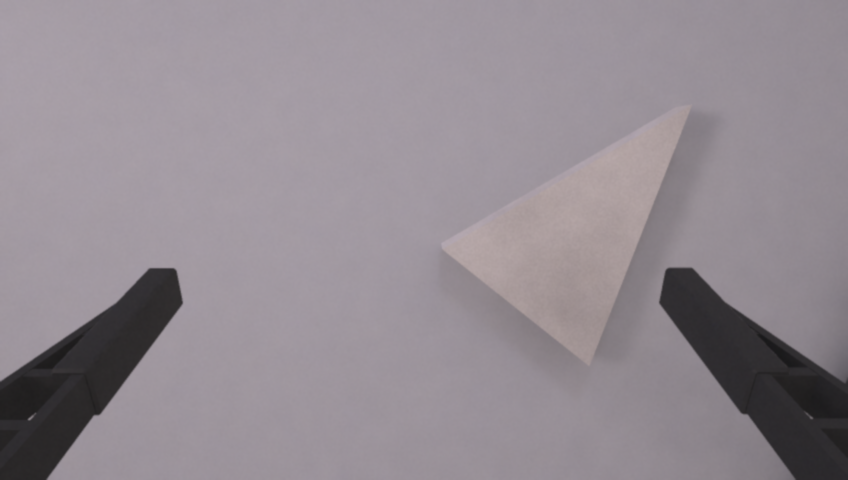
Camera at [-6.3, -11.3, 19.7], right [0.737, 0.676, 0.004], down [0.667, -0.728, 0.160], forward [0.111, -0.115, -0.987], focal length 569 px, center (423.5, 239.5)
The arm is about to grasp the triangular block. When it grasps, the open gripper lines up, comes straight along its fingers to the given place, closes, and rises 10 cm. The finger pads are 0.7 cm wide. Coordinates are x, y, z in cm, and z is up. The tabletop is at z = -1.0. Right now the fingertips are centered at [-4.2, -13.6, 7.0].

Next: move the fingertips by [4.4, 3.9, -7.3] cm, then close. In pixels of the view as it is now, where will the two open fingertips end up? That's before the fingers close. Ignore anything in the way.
[431, 238] and [740, 238]

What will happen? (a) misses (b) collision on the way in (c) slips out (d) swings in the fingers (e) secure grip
e

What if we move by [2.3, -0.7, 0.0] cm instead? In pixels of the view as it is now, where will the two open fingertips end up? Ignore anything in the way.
[237, 373] and [705, 372]

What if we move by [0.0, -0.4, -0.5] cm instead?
[179, 292] and [641, 292]

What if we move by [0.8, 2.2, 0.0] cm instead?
[269, 238] and [755, 238]

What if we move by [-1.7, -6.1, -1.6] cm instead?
[11, 393] and [425, 393]
